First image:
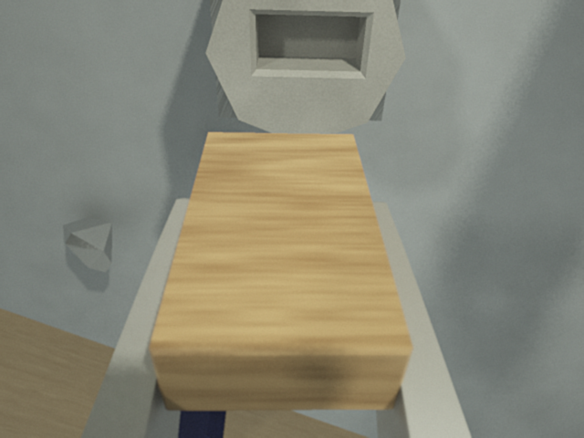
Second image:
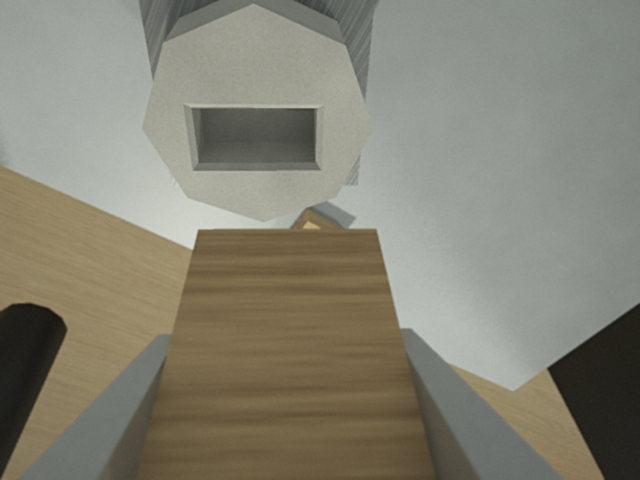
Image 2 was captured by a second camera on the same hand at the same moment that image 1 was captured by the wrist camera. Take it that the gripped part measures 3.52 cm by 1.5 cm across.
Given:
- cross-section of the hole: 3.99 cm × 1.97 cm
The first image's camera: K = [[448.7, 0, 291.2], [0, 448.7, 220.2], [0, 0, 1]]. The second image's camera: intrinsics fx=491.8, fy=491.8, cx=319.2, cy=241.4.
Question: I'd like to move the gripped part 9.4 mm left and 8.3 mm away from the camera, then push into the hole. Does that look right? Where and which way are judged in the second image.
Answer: Yes. It's already straight, so go ahead.

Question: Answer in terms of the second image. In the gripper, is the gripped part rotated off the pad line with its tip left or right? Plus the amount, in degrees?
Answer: 1° right
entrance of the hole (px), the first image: (310, 45)
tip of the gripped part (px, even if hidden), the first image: (280, 159)
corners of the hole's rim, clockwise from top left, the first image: (255, 15), (367, 18), (360, 73), (256, 71)
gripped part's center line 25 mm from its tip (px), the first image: (281, 218)
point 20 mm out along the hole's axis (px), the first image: (312, 63)
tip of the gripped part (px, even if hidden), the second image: (288, 255)
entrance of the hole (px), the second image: (256, 138)
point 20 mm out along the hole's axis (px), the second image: (253, 169)
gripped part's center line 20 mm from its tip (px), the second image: (288, 328)
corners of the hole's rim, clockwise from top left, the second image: (190, 109), (317, 110), (315, 165), (197, 165)
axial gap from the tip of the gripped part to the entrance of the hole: 69.9 mm
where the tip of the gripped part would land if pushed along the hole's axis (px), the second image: (286, 116)
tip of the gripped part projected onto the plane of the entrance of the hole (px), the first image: (282, 65)

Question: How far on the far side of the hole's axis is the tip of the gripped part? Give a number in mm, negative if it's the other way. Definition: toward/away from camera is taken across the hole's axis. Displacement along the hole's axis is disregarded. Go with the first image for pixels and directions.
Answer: 6.8
